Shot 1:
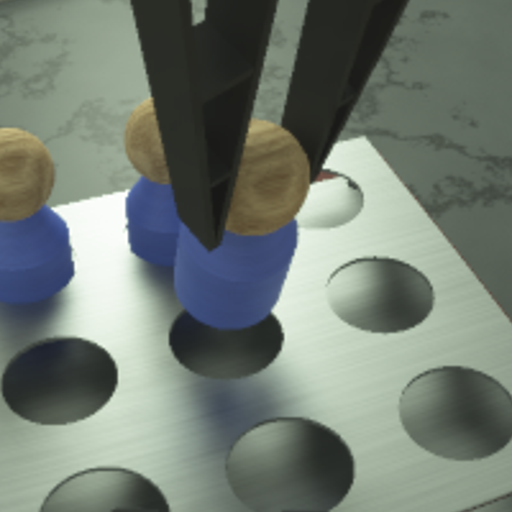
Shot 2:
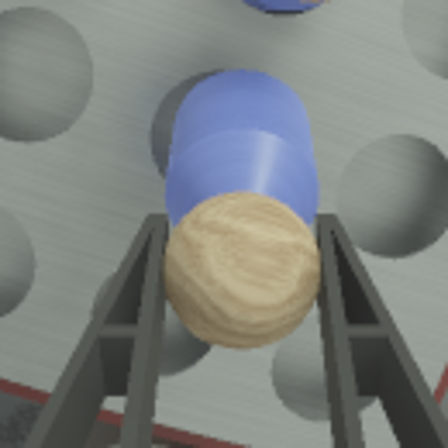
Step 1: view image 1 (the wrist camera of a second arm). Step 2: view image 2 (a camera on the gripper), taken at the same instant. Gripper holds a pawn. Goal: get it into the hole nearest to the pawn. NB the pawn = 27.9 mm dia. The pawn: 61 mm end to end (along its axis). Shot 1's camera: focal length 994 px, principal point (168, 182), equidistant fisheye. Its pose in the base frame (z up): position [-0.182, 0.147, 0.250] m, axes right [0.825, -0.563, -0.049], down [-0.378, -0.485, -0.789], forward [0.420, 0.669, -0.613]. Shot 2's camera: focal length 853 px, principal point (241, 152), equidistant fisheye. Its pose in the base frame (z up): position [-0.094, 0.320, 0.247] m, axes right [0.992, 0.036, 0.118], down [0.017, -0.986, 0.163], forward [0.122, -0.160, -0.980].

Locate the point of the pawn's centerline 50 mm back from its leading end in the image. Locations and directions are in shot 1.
(253, 173)
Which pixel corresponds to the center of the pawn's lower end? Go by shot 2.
(241, 130)
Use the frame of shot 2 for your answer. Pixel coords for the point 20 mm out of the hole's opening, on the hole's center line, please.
(226, 153)
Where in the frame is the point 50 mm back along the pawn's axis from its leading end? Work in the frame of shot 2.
(241, 276)
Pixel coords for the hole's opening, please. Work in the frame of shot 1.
(226, 336)
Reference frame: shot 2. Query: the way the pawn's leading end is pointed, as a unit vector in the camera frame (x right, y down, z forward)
[0.00, -0.48, 0.88]
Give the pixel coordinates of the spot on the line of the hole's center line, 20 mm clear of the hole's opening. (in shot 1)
(225, 281)
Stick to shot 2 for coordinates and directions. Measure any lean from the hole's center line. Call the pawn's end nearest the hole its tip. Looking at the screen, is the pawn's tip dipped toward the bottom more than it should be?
No
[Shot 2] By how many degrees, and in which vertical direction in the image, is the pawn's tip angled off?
19° up
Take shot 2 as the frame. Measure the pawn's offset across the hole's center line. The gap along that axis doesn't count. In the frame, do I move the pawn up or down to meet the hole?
down
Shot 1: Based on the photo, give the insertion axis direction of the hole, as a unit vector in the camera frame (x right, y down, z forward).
[0.05, 0.79, 0.61]
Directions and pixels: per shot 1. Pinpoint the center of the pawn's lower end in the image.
(227, 280)
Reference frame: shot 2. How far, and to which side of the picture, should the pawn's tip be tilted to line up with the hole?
6° to the left
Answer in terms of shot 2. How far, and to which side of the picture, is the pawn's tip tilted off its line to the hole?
6° to the right
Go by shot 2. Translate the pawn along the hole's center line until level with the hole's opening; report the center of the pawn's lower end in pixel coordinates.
(233, 121)
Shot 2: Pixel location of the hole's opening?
(217, 138)
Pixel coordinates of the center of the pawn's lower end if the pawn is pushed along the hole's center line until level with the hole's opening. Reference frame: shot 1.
(228, 321)
